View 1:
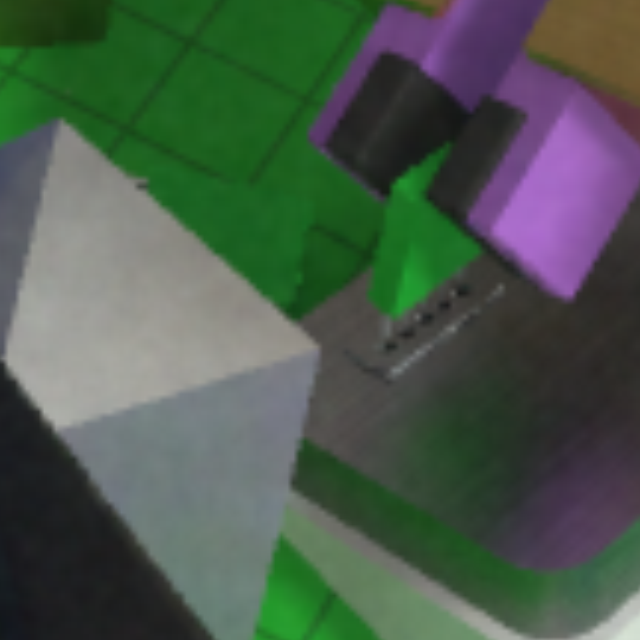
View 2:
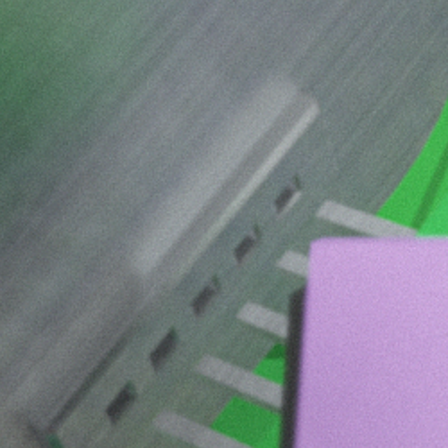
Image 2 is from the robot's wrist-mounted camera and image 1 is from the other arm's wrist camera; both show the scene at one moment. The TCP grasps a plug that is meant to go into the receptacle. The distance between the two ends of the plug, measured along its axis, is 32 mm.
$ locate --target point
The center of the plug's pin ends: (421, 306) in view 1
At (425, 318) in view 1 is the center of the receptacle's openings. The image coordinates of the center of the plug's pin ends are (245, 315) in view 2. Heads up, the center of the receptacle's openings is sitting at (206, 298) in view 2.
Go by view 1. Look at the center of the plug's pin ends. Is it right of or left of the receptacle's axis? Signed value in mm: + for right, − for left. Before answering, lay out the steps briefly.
Tip at (421, 306), receptacle at (425, 318)
Gap along the axis ≈ 2.3 mm
Pushed straight in, it lands at (423, 319)
Its miss has a component of 1.9 px left
Scale that way ≈ 7.62 px/mm
Offset = 1.9 / 7.62 = 0.2 mm
Answer: -0.2
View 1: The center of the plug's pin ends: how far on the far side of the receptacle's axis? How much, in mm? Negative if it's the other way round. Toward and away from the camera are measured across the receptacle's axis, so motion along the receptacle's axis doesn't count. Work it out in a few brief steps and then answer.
View 1: tip at (421, 306), receptacle at (425, 318)
View 2: tip at (245, 315), receptacle at (206, 298)
Let g be the gap along the axis, d the offset away from view 1's camera, and s the offset to the right in view 1
s ≈ -0.2 mm
In view 1 it looks 1.6 mm out along the axis: 0.77 g + 0.64 d = 1.6
In view 2 it looks -0.3 mm across the axis (down is positive): 0.85 d + 0.53 s = -0.3
Solving: g = 2.3 mm, d = -0.2 mm
Answer: -0.2
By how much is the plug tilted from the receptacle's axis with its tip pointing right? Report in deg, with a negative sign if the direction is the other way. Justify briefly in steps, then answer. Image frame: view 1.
Tip at (421, 306)
10 mm back along its center line: (433, 261)
If it were straight, that would be at (413, 245)
The difference has a component of 17.3 px right
At about 7.85 px/mm, that's 17.3 / 7.85 = 2.2 mm
Its back end leans asin(2.2 / 10) = 13° that way, so its tip points left
Answer: -13
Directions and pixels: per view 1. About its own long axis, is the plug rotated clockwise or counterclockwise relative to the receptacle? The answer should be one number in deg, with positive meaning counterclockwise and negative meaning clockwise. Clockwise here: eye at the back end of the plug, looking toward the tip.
-1
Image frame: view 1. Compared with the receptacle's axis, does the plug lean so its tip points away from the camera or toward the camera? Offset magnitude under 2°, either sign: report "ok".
away
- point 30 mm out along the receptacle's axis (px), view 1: (399, 130)
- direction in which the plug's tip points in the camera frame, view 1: [0.06, 0.63, 0.78]
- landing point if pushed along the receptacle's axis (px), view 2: (210, 293)
